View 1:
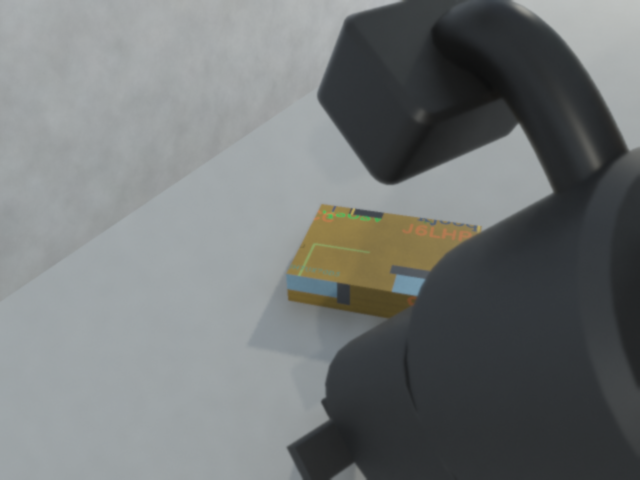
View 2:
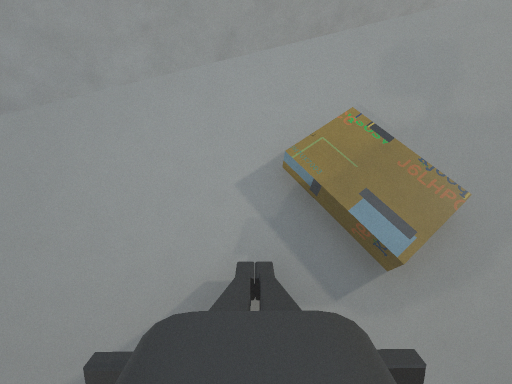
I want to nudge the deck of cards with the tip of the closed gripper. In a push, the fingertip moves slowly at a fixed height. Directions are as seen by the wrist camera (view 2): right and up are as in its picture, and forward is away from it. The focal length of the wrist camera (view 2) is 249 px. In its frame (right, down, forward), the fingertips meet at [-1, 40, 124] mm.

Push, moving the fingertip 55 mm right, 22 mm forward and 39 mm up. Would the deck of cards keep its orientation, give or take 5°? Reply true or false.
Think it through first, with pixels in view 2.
The push goes from [254, 271] to [349, 193].
In view 2, it goes mostly right.
The center of mass is at [368, 179].
The push's line passes through the center of mass.
Pushing right, through the center of mass, slides it with almost no turn.
Answer: true

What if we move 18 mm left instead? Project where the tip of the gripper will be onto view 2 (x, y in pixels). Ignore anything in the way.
[219, 271]

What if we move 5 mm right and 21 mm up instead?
[265, 230]
